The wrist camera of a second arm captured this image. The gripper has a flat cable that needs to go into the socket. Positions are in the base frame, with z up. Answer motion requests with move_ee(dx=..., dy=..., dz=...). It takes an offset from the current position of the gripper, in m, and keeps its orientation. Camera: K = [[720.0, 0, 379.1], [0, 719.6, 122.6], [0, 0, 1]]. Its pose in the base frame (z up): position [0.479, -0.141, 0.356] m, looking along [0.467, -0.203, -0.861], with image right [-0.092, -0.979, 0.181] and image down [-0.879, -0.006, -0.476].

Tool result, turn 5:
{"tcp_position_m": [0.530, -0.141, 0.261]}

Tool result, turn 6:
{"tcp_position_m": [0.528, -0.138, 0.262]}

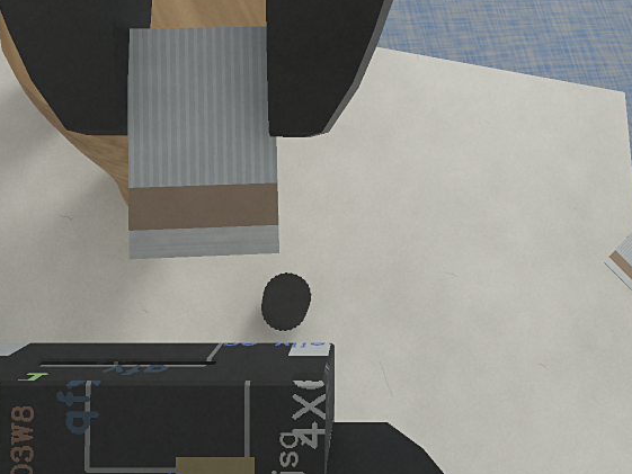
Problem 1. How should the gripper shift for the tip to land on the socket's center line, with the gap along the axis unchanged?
move_ee(dx=-0.004, dy=0.009, dz=0.008)
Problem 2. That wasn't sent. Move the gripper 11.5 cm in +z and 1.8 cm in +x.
move_ee(dx=0.018, dy=0.000, dz=0.115)
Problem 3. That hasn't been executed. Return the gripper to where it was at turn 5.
move_ee(dx=0.002, dy=-0.003, dz=-0.001)
